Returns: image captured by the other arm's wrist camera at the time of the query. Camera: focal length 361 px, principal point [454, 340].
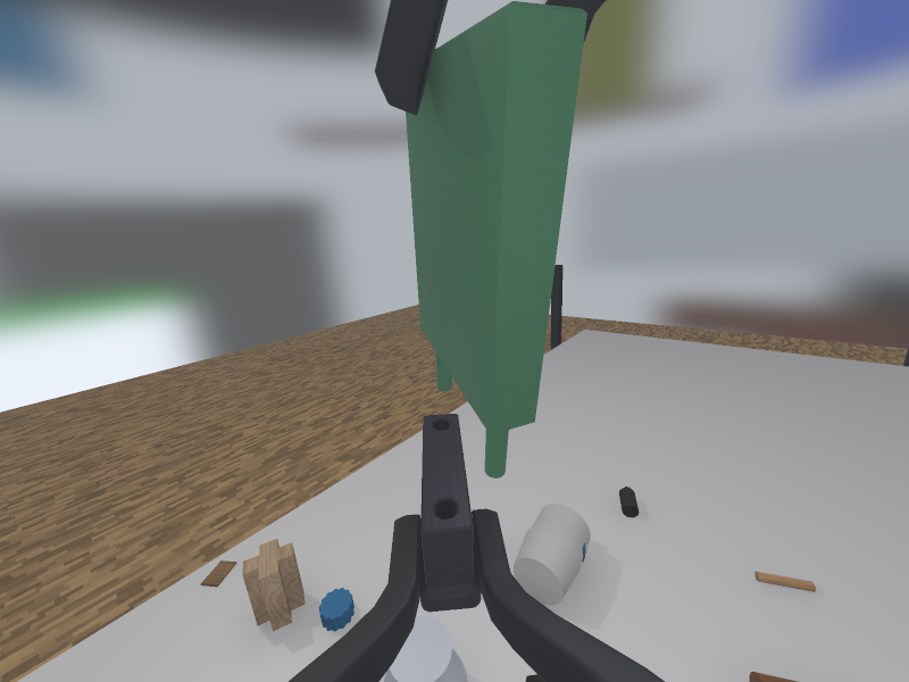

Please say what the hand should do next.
Tilt the held piece's rear end 7.0° further from the camera, pivoting on its tip. Turn it 17.0° clockwise, as seen from its rear end. Move the held piece 6 mm to the left and 1 mm further from the camera. Then guide it straight in.

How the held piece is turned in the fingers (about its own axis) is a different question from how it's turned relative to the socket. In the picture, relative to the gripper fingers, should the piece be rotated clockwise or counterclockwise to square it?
It should be rotated clockwise.

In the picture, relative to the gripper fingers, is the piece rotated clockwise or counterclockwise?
It's rotated counterclockwise.
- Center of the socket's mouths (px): [443, 459]
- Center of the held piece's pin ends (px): [466, 424]
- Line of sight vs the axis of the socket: 49.1°
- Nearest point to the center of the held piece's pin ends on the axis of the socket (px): [441, 422]
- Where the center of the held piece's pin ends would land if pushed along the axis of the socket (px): [467, 461]
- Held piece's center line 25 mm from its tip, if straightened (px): [463, 321]
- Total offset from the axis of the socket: 6 mm
